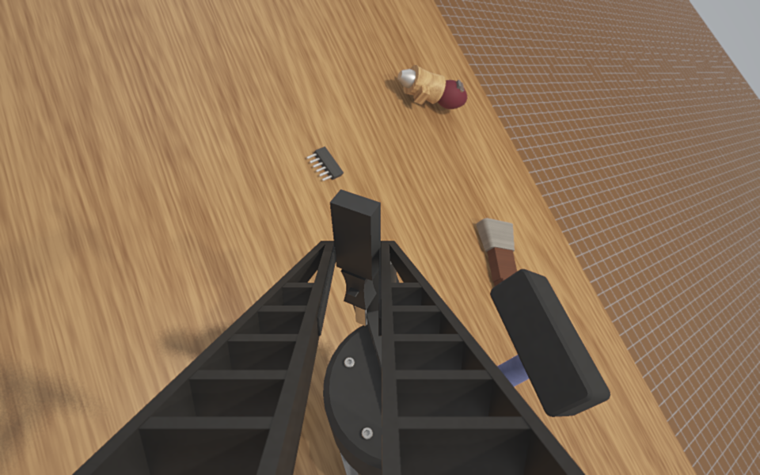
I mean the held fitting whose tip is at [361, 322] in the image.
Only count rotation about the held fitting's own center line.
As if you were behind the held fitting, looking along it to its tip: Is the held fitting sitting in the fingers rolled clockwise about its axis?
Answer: yes
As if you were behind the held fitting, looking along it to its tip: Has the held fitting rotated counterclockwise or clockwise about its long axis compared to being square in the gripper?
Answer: clockwise
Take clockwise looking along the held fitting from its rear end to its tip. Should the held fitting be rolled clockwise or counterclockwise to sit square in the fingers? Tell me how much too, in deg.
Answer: counterclockwise, 26.3°
